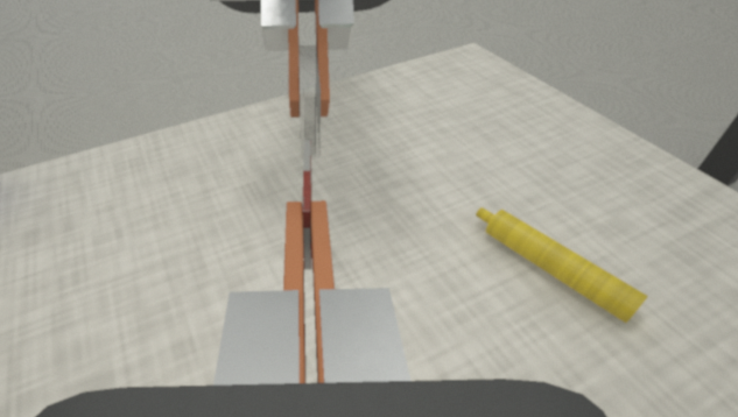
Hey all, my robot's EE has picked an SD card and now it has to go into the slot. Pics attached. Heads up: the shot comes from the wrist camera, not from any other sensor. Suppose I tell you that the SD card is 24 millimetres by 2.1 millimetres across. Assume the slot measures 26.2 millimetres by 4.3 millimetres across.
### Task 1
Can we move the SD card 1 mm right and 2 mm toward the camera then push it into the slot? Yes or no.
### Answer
No. That move goes the wrong way. Shift the SD card 1 mm right and 2 mm away from the camera. Then push it straight in.
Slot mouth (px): (310, 127)
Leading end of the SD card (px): (308, 170)
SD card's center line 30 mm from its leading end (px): (307, 237)
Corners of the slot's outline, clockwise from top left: (304, 97), (315, 96), (315, 155), (305, 155)
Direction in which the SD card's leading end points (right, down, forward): [0.03, -0.64, 0.76]
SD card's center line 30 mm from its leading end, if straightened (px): (310, 235)
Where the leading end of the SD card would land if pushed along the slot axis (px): (306, 122)
